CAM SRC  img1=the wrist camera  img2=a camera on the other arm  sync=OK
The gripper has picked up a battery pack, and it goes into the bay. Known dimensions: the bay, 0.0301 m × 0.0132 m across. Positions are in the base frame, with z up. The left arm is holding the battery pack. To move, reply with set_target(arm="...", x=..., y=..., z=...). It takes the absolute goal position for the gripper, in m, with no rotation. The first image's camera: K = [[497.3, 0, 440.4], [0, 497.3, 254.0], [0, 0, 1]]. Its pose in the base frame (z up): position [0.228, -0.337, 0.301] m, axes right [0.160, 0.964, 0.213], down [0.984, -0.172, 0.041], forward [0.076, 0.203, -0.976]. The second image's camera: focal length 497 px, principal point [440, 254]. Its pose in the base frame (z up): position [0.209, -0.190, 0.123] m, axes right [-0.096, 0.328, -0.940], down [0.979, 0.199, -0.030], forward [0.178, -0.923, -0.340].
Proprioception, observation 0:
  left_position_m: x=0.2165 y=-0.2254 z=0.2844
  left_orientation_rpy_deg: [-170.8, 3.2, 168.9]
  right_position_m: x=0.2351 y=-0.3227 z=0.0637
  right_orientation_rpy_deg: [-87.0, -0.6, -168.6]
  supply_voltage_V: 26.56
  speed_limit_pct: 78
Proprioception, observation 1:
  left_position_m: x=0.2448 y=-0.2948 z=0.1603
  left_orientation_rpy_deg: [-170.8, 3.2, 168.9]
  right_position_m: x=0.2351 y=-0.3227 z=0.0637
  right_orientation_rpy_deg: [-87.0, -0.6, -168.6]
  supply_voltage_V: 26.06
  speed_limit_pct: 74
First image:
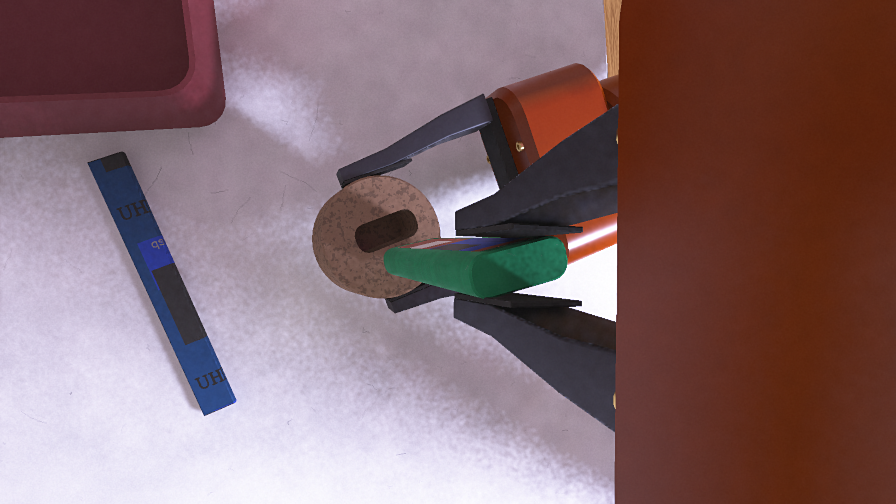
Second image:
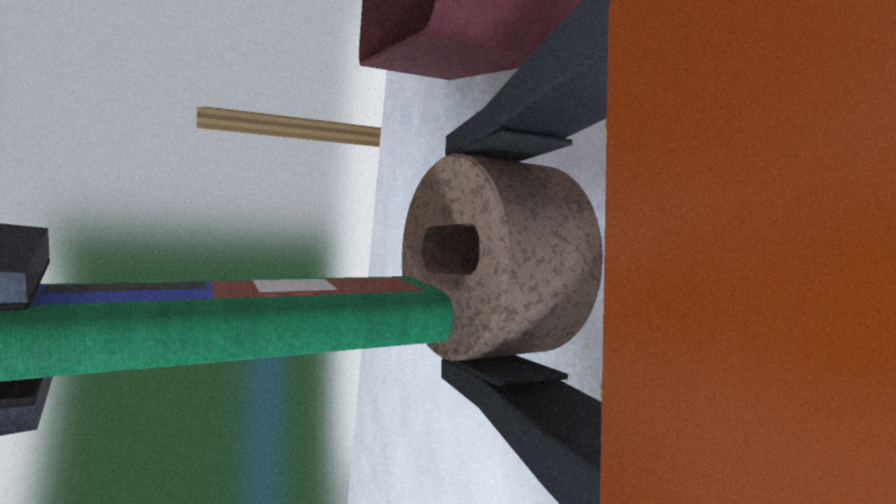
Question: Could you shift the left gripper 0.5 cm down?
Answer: set_target(arm="left", x=0.2448, y=-0.2948, z=0.1553)
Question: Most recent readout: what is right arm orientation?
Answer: [-87.0, -0.6, -168.6]
